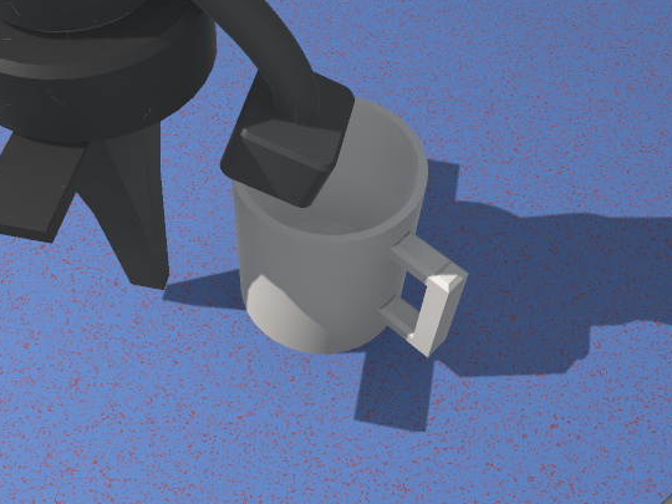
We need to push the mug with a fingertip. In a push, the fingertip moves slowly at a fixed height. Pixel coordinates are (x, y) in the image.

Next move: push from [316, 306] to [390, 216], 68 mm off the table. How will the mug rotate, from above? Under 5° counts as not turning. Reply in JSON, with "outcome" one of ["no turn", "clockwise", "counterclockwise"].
{"outcome": "counterclockwise"}
